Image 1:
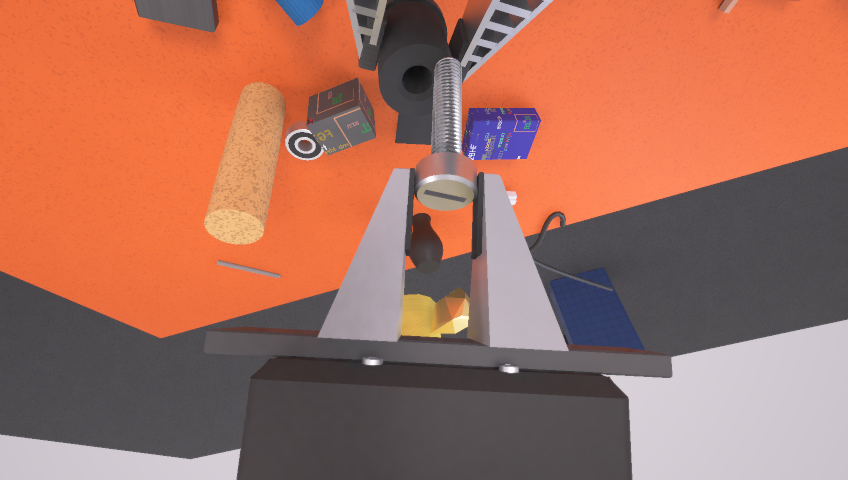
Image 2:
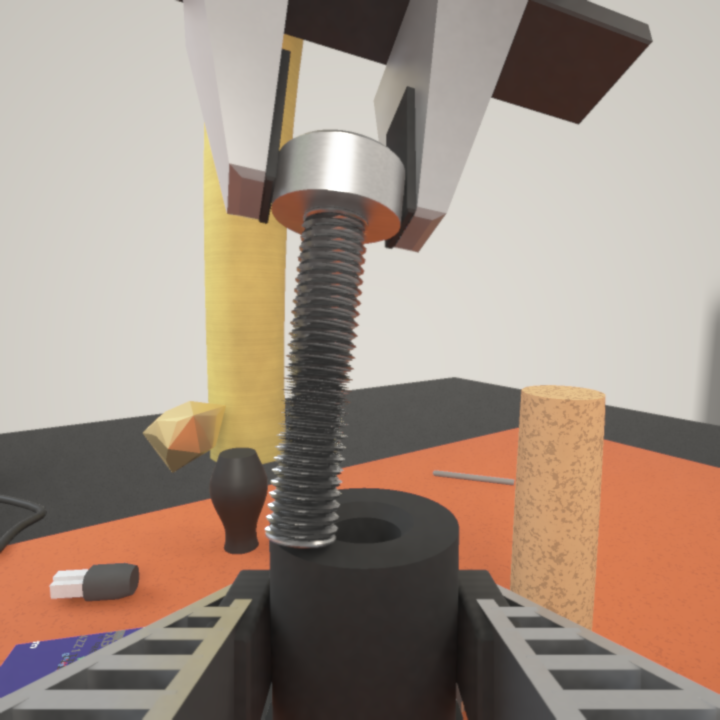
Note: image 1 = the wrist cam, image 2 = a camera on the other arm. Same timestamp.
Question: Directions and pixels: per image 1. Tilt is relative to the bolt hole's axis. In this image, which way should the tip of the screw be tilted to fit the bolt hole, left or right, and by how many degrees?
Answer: Left, 11 degrees
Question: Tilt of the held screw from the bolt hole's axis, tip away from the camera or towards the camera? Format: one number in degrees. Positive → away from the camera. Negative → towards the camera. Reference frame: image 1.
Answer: -7
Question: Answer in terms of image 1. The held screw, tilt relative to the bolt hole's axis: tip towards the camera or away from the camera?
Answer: Towards
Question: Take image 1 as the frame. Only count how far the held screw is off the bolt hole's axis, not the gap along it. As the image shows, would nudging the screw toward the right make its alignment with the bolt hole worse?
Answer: Yes
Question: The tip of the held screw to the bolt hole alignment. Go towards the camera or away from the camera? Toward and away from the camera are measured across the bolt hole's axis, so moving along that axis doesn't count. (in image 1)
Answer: Away
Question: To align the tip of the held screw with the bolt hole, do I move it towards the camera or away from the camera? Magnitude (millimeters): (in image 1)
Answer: Away, 3.1 mm
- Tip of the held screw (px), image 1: [448, 68]
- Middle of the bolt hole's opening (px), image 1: [418, 83]
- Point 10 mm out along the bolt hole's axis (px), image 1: [420, 99]
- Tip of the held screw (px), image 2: [300, 538]
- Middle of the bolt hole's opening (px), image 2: [364, 520]
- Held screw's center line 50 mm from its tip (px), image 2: [339, 192]
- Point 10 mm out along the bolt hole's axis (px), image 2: [364, 457]
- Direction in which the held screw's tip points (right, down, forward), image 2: [-0.10, 0.99, -0.11]
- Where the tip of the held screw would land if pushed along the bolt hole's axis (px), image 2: [300, 546]
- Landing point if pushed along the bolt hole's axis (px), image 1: [447, 66]
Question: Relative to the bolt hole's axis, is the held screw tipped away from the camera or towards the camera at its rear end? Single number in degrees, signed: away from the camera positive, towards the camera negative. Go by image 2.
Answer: 11
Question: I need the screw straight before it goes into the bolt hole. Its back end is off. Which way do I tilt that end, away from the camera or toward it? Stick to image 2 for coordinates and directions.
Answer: Toward the camera.
